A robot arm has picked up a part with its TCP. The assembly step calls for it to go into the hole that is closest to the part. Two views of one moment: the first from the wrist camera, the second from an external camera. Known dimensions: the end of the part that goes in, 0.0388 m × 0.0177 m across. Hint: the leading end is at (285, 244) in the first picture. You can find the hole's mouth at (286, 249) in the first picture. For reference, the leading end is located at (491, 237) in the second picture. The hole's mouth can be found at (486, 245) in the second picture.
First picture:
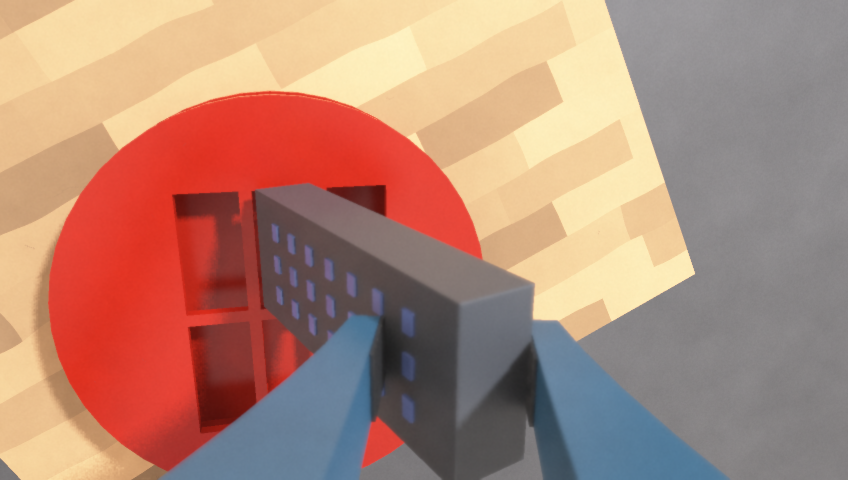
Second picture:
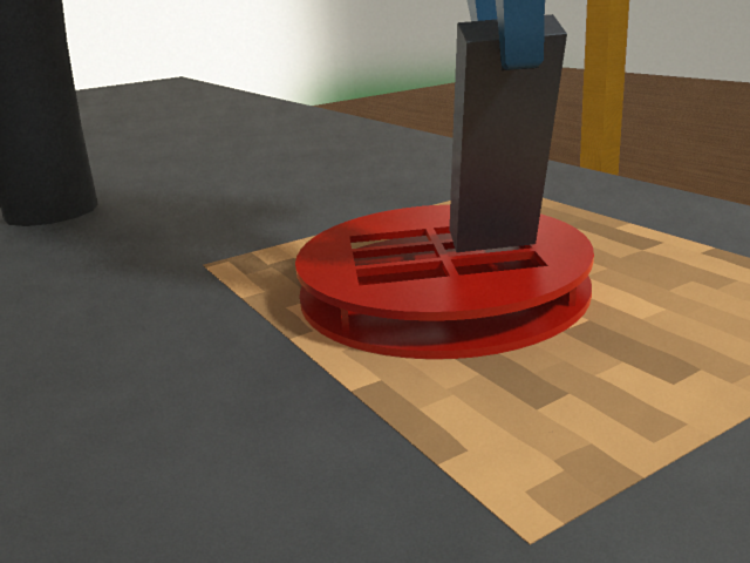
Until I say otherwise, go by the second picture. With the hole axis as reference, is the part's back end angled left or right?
right
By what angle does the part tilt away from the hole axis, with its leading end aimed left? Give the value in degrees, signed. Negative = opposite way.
4
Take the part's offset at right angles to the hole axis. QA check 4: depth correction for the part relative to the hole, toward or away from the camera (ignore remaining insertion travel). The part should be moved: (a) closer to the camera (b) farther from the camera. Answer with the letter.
a
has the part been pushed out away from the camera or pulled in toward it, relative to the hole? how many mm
pushed out away from the camera, 1 mm
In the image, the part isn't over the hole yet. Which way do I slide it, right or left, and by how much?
Left, 3 mm
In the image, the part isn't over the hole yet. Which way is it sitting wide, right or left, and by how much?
Right, 3 mm
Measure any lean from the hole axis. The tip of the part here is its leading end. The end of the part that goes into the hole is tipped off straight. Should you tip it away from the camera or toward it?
toward
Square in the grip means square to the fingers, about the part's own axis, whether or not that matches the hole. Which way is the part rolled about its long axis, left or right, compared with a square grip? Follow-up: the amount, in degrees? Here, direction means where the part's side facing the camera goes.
0°
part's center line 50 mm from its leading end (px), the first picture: (358, 294)
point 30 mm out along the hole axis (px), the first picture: (289, 281)
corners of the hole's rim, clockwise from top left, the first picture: (251, 190), (314, 188), (319, 304), (260, 309)
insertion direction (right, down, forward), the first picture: [-0.23, -0.28, 0.93]
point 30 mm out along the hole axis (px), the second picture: (485, 185)
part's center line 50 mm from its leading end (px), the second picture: (500, 149)
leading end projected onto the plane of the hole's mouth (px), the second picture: (491, 244)
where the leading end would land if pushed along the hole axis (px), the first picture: (285, 241)
